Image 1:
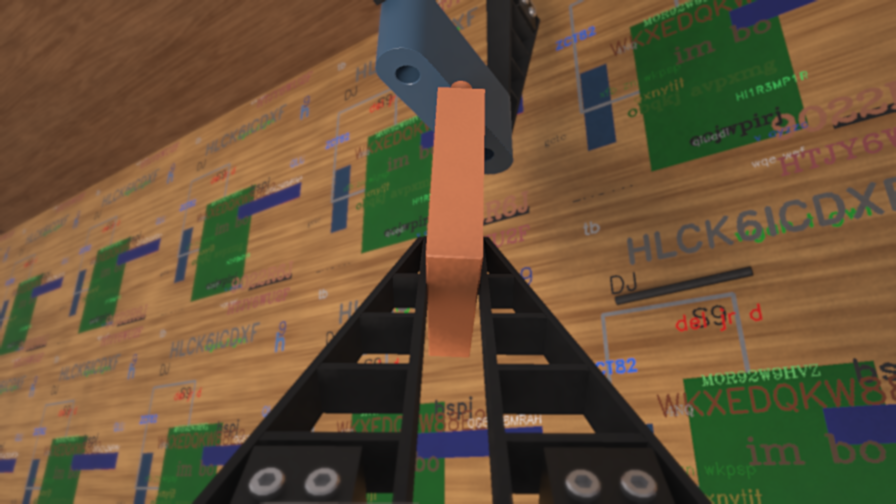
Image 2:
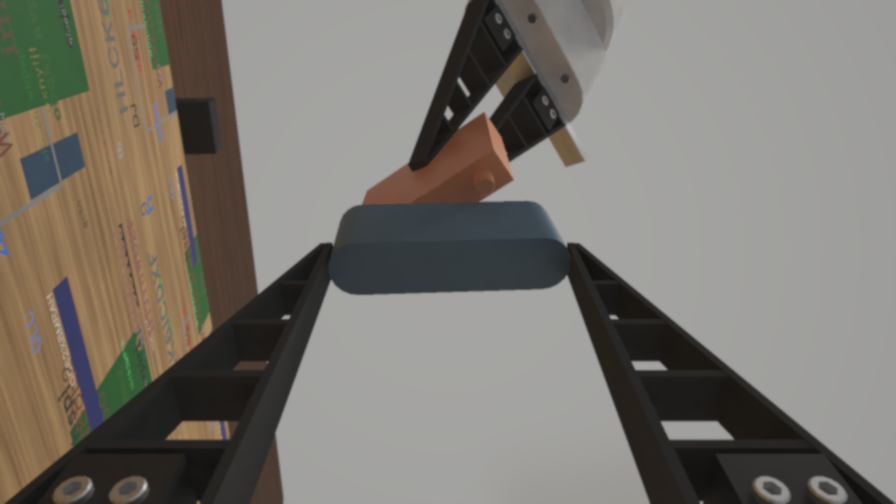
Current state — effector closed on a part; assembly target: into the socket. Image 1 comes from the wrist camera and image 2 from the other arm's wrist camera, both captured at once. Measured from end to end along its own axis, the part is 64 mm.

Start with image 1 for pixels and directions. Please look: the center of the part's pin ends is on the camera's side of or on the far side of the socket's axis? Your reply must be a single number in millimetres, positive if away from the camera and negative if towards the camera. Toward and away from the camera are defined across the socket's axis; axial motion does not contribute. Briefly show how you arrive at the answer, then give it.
Image 1: leading end at (458, 139), socket at (449, 118)
Image 2: leading end at (427, 223), socket at (448, 226)
Let g be the gap along the axis, d the offset away from image 1's camera, and s the offset to the right in image 1
s ≈ 3.2 mm
In image 1 it looks 6.8 mm out along the axis: 0.75 g + 0.66 d - 0.01 s = 6.8
In image 2 it looks -6.5 mm across the axis (right is positive): -0.9 d - 0.43 s = -6.5
Solving: g = 4.1 mm, d = 5.7 mm
=> 5.7
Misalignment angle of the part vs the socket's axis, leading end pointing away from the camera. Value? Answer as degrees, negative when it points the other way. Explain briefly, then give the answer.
Leading end at (458, 139)
50 mm back along its center line: (453, 271)
If it were straight, that would be at (458, 275)
The difference has a component of 4.2 px towards the camera
At about 1.56 px/mm, that's 4.2 / 1.56 = 2.7 mm
Its tail end leans asin(2.7 / 50) = 3° that way, so its leading end points away from the camera
=> 3
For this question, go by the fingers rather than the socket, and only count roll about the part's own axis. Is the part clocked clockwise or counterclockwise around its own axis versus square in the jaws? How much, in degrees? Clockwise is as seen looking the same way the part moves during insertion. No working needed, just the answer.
1° clockwise
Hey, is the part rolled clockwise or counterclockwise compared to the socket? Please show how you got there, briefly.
Across its leading end, its midline runs from (449, 139) to (468, 140)
Matched to the socket, that would run from (450, 143) to (466, 136)
So it's rolled about 34° clockwise
=> Clockwise
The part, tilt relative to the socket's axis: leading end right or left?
Right
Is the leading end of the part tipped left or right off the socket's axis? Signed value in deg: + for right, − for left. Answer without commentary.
2
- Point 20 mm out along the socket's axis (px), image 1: (448, 168)
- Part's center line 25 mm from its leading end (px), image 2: (430, 196)
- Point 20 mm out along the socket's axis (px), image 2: (444, 204)
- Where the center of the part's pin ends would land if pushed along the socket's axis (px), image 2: (428, 228)
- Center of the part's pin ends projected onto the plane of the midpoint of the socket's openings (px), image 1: (458, 130)
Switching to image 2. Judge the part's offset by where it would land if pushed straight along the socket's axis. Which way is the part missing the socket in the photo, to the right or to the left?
It's missing it to the left.
